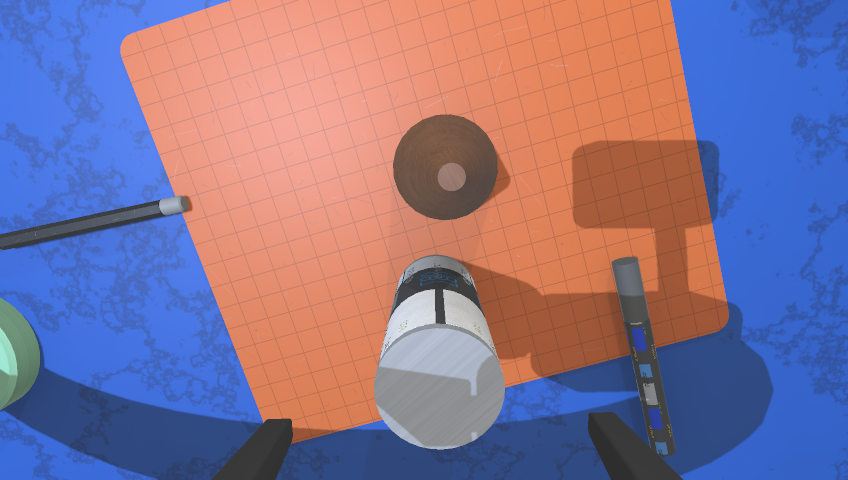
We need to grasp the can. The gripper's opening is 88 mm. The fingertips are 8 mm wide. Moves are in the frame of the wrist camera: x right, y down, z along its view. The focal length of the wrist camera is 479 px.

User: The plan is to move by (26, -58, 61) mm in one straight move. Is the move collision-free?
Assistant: Yes
